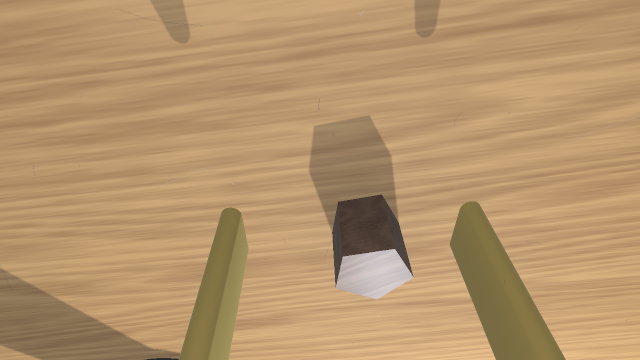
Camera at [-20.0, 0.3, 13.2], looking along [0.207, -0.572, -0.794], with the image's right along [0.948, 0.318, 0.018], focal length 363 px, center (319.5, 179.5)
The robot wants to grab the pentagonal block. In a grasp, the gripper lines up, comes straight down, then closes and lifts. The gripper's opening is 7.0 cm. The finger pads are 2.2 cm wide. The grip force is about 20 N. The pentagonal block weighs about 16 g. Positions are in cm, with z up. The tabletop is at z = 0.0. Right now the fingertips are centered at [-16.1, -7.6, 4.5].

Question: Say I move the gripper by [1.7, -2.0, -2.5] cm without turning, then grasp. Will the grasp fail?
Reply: No

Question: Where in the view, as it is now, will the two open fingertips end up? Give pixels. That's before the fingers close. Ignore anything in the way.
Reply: [283, 228] and [444, 224]

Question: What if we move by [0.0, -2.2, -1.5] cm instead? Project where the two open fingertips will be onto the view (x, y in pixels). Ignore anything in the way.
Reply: [239, 241] and [413, 236]

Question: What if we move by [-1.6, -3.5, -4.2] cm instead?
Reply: [209, 209] and [357, 205]
